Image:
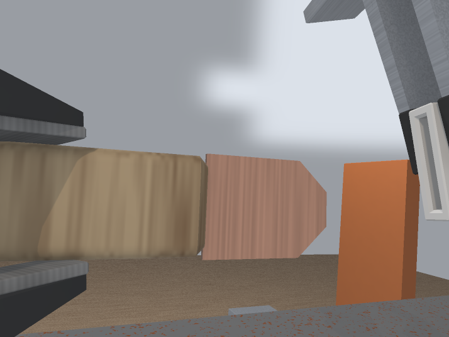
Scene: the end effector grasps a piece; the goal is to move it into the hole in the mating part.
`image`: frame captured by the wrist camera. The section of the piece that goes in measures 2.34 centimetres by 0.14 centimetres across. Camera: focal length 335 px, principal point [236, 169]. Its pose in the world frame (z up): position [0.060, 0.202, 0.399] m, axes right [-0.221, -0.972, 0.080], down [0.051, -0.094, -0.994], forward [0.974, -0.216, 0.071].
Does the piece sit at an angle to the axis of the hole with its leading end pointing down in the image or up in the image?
down
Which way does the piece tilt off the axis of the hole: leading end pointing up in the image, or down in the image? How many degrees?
down, 7°
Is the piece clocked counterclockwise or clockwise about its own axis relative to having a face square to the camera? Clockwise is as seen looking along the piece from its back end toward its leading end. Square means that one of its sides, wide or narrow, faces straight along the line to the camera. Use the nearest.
clockwise
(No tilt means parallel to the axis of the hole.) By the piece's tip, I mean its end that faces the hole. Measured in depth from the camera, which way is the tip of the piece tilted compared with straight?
Away from the camera
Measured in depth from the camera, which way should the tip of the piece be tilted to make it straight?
Toward the camera
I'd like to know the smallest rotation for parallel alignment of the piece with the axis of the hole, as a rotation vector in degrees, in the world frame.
[-7, -1, -6]
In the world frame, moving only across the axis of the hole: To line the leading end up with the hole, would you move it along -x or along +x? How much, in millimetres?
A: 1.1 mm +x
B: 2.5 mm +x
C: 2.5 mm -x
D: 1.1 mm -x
C
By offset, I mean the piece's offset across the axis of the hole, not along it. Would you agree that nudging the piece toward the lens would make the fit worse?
No
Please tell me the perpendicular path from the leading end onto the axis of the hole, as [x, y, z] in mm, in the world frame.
[-2.5, 1.6, 9.4]
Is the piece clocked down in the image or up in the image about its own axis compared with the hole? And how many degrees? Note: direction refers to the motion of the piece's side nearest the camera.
down, 3°
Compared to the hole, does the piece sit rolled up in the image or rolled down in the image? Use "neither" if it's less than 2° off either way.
down
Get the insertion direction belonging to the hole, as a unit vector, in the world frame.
[0.00, -0.99, 0.17]
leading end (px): [325, 209]
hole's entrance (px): [427, 163]
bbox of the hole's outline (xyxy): [416, 115, 439, 210]
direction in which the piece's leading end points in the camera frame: [0.95, 0.06, 0.32]
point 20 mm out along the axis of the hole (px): [360, 168]
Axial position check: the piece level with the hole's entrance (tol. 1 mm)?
no
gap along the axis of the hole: 29.4 mm
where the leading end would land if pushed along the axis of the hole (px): [424, 198]
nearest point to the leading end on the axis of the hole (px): [326, 171]
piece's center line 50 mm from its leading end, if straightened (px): [117, 232]
